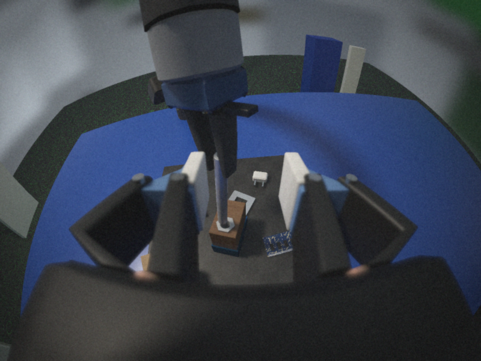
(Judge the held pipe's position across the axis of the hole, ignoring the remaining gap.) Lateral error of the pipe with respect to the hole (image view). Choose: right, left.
Left

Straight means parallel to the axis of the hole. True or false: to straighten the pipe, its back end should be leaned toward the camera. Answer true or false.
false

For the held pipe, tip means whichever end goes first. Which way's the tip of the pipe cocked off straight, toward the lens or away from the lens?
Away

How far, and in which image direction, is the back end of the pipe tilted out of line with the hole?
4° to the right

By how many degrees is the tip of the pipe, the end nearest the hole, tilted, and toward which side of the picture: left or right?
4° to the left
